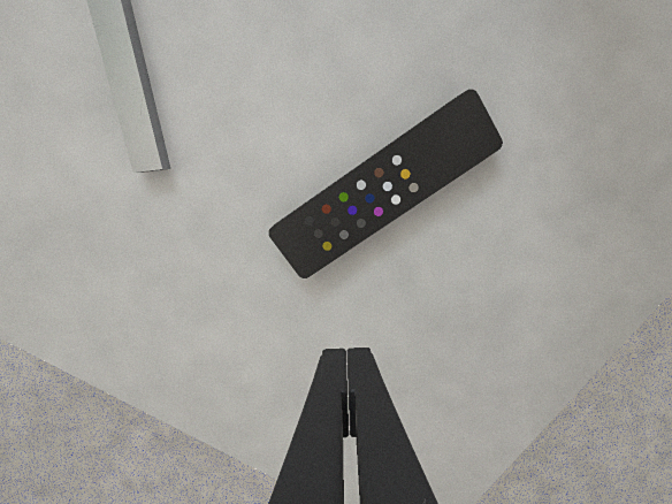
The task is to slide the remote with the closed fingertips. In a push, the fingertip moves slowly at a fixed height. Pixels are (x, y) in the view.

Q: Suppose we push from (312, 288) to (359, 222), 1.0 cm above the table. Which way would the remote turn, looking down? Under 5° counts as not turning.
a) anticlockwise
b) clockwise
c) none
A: b
